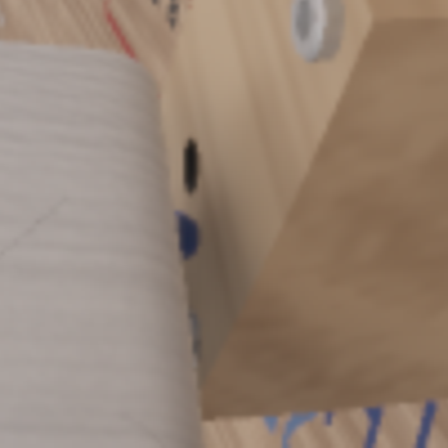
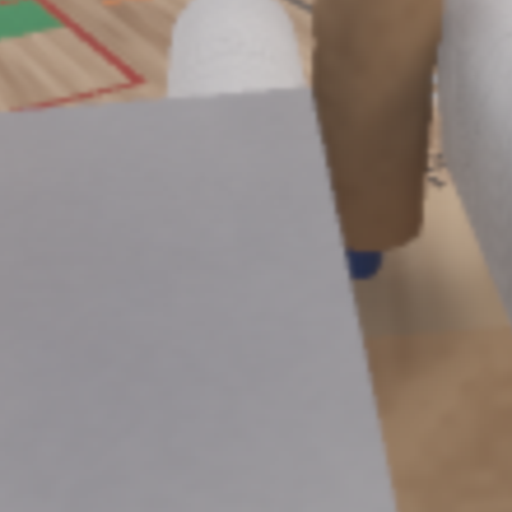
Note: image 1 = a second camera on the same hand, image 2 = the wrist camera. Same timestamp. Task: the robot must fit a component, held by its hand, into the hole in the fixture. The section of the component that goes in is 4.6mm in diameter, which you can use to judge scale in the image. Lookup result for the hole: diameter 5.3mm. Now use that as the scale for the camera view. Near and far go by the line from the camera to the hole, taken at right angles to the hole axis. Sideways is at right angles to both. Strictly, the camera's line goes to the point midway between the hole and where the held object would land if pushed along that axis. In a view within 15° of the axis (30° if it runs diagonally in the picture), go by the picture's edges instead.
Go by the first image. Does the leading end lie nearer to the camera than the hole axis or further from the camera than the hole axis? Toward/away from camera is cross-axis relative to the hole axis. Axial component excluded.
Nearer
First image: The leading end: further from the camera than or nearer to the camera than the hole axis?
Nearer
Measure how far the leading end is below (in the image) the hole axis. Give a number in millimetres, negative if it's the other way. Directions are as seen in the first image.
+7
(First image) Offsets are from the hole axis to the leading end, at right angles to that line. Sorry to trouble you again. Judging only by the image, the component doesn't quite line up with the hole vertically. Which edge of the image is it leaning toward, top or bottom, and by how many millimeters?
Bottom, 7 mm
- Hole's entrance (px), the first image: [190, 165]
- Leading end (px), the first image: [191, 238]
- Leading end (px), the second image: [359, 270]
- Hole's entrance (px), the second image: [368, 243]
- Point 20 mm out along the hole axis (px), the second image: [358, 62]
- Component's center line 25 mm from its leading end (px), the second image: [376, 32]
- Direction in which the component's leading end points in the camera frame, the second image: [-0.03, 0.95, 0.31]
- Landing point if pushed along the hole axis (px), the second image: [359, 277]
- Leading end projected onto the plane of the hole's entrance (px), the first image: [200, 237]
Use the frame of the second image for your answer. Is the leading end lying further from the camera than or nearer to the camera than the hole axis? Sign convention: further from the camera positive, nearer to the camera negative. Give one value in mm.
-7
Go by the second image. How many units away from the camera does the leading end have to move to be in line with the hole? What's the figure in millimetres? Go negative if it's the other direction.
+7
